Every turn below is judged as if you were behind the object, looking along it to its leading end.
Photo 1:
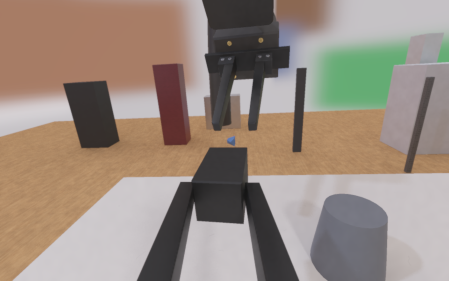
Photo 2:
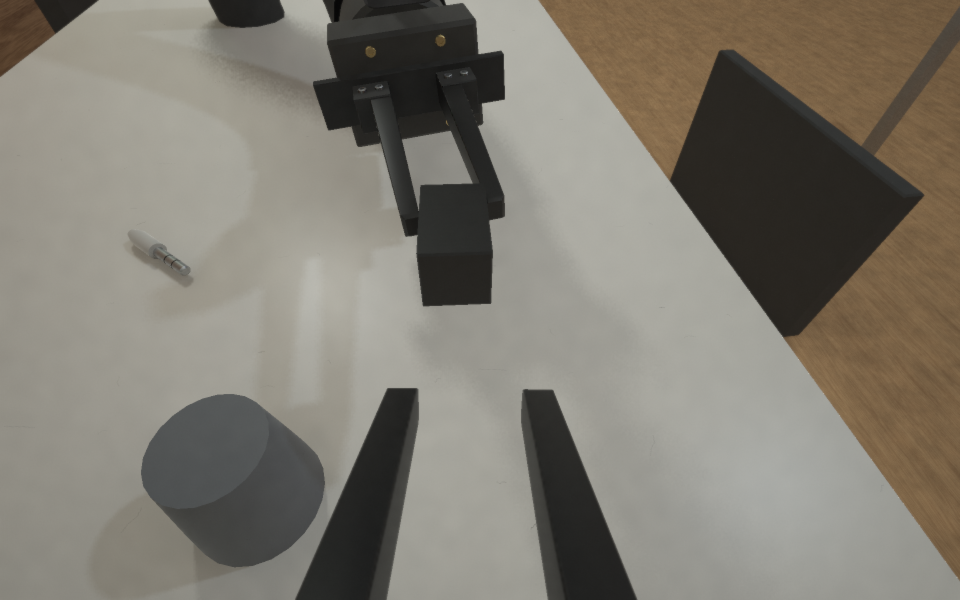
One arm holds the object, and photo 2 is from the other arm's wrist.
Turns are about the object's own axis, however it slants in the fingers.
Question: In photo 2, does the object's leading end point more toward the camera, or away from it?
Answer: Toward

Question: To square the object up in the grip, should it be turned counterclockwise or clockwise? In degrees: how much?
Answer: 5 degrees clockwise
